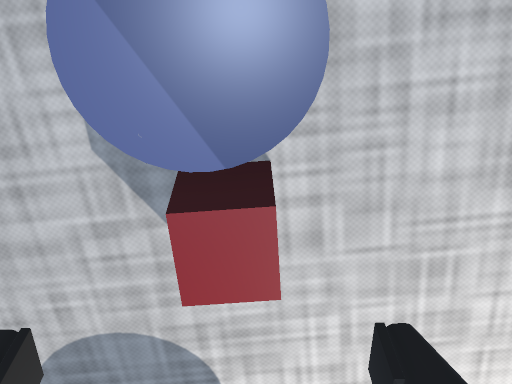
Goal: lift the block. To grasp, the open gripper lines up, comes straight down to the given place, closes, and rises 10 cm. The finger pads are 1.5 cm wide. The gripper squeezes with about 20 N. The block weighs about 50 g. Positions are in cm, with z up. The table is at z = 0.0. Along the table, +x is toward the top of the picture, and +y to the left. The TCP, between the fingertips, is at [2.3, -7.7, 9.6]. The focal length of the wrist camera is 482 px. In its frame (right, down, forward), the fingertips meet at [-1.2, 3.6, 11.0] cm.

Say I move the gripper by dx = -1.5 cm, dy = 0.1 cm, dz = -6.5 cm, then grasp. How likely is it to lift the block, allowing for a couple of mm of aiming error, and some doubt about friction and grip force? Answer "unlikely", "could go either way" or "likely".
likely

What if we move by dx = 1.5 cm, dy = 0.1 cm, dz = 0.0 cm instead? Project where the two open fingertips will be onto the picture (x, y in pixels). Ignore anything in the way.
[20, 301] and [374, 295]

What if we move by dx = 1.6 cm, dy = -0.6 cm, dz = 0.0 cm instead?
[48, 294] and [404, 289]
